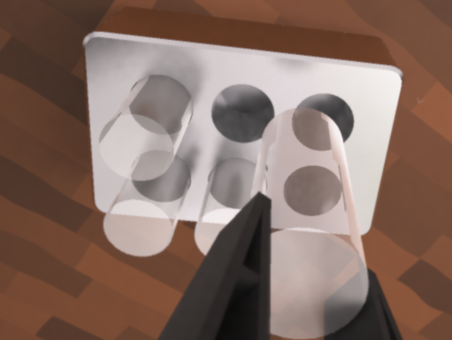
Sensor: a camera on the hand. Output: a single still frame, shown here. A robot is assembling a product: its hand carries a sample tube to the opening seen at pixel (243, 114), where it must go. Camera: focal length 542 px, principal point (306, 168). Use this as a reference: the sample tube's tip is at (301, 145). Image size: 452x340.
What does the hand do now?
Tilt the sample tube's tail end 4° away from the camera, pivoting on its tip. Shift the sample tube 19 mm left and 13 mm away from the camera. Then slide it straight in.
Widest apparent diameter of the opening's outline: 64 px
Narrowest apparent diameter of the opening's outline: 58 px
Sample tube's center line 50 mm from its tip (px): (301, 244)
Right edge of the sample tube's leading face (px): (338, 149)
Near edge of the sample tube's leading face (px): (306, 110)
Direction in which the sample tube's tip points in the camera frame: [-0.01, -0.40, 0.92]
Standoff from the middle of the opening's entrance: 49 mm
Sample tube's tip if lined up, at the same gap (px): (229, 182)
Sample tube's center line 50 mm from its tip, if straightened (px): (307, 261)
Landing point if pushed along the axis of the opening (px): (299, 84)
